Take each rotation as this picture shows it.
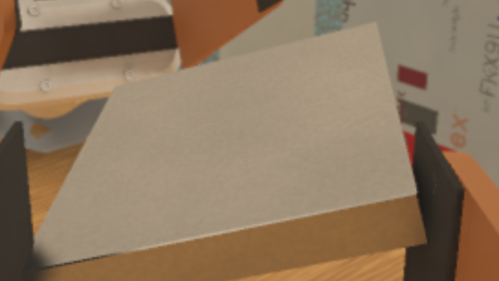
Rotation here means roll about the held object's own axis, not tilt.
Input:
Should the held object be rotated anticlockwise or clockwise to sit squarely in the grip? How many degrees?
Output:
Clockwise, 17 deg
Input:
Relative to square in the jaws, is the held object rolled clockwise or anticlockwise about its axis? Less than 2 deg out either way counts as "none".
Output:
Anticlockwise
